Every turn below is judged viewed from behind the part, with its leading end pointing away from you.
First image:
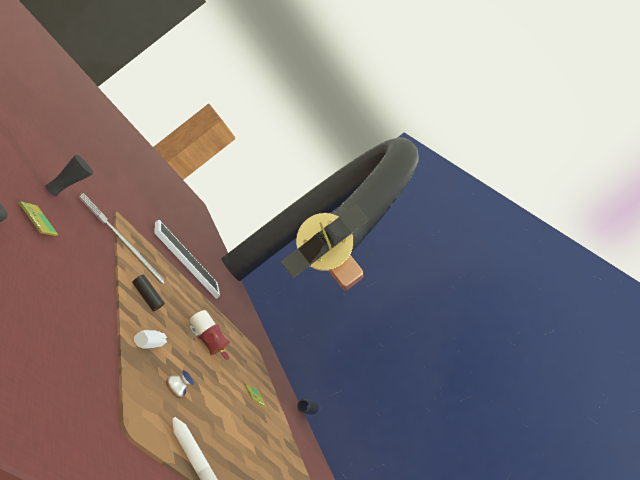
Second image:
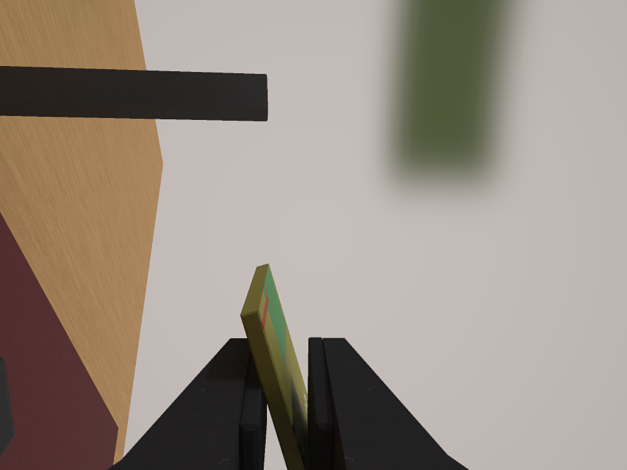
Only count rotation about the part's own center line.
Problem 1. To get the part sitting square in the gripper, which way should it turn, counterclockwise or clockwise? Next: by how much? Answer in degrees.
clockwise, 16°
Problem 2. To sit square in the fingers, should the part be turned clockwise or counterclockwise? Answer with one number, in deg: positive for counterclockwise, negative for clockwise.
-16
